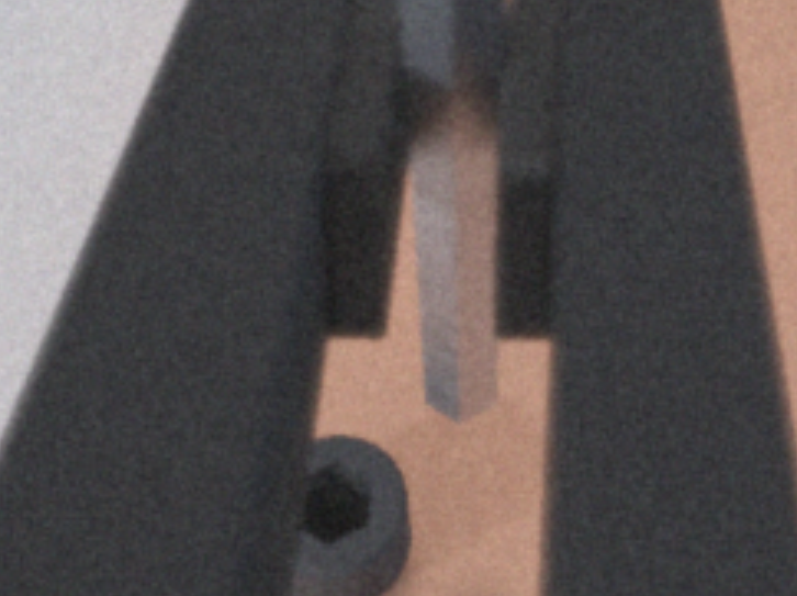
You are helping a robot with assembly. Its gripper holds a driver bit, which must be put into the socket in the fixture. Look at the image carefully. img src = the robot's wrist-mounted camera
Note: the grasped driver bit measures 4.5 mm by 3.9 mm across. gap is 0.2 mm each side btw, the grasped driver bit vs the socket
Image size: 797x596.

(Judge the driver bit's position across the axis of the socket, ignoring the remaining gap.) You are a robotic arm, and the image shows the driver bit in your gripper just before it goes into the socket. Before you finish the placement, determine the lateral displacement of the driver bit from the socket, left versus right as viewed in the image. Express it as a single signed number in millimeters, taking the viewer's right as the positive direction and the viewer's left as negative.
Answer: +7.7 mm

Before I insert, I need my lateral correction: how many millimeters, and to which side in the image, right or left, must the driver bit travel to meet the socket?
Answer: 7.7 mm, left

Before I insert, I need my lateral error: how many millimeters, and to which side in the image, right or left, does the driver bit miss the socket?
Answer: 7.7 mm, right

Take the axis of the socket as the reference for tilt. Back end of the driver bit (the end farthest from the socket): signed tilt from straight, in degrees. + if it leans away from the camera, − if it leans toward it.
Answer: -10°
